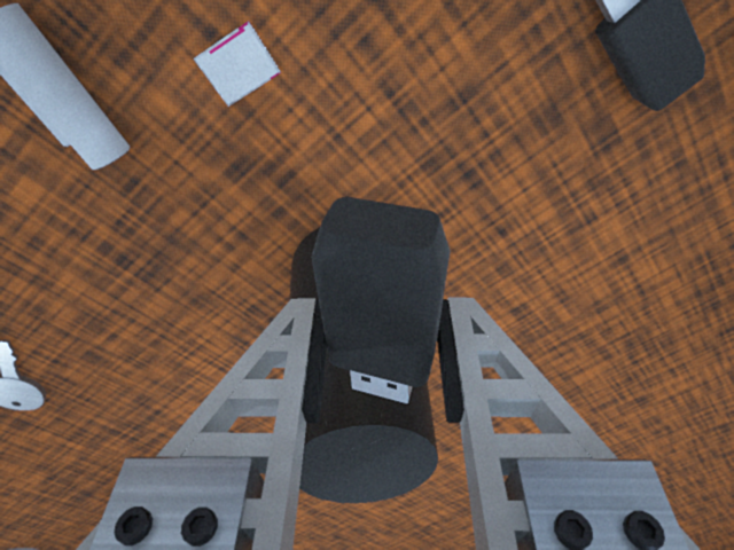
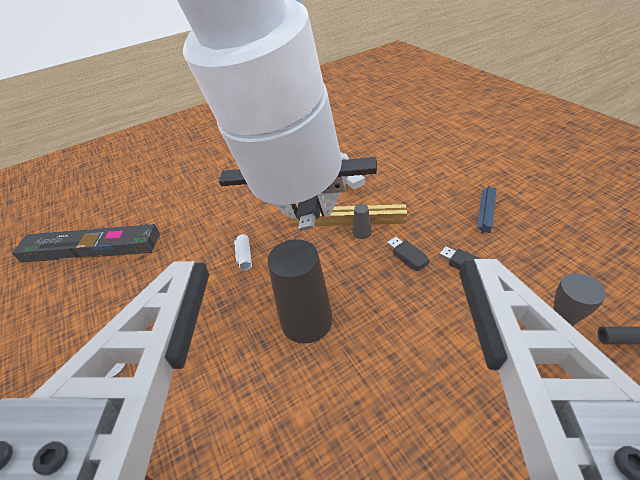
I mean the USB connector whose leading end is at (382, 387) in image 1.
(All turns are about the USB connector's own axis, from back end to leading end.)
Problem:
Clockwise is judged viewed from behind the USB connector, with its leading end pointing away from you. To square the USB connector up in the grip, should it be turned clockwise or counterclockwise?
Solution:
counterclockwise

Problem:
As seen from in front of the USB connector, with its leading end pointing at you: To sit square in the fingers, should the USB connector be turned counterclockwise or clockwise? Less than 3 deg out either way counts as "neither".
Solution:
clockwise

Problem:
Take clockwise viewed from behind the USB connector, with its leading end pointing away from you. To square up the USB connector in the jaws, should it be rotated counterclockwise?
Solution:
yes

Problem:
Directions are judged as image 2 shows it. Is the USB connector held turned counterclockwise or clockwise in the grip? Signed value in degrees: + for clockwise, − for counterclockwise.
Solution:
-16
